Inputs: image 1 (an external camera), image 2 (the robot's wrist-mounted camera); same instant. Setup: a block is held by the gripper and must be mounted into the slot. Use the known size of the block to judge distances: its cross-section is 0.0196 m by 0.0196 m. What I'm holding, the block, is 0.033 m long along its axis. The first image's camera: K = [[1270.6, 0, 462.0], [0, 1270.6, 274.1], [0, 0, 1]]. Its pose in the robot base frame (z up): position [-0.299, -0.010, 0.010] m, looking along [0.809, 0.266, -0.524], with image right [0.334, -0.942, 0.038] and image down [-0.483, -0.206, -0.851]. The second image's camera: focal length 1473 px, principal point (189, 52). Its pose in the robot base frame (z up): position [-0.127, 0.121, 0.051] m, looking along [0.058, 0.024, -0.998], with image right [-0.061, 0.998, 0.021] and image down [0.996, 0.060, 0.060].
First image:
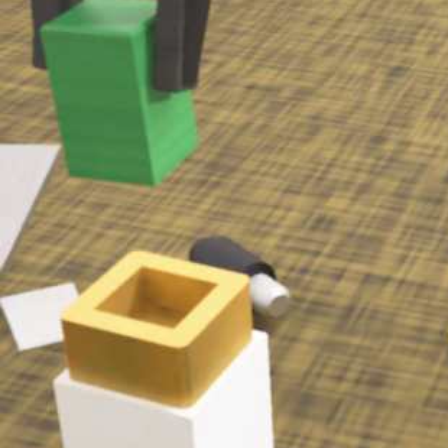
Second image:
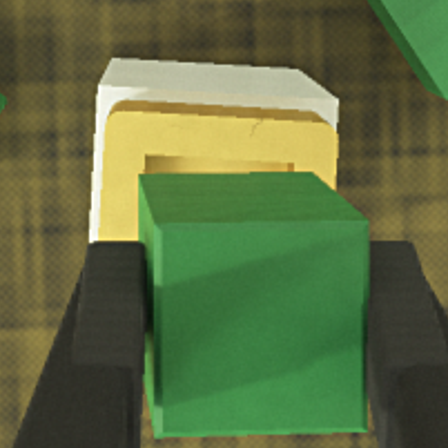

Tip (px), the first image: (135, 163)
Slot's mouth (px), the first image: (157, 296)
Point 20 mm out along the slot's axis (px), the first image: (149, 219)
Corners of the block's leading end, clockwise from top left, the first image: (73, 177), (118, 141), (194, 150), (153, 187)
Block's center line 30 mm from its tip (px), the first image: (112, 26)
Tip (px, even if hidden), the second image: (224, 258)
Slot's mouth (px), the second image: (215, 232)
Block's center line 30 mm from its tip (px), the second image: (259, 323)
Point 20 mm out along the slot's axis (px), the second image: (221, 262)
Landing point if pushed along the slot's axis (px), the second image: (213, 206)
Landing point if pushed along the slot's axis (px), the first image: (150, 304)
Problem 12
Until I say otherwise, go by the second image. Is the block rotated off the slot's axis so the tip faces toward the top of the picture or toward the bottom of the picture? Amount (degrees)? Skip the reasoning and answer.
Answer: 0 degrees
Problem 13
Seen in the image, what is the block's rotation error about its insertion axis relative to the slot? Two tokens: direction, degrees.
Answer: anticlockwise 4
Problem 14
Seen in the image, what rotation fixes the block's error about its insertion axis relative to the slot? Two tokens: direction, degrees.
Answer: clockwise 4
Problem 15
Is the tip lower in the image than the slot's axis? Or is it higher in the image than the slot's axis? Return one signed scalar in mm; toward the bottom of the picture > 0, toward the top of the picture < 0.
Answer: -3.6
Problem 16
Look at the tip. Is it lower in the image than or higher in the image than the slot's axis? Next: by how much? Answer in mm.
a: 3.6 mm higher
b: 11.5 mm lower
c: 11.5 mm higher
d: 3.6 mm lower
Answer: a
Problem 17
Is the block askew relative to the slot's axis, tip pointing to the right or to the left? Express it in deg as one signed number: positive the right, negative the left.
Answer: -4
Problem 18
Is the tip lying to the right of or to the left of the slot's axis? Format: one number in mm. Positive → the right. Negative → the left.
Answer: -0.3
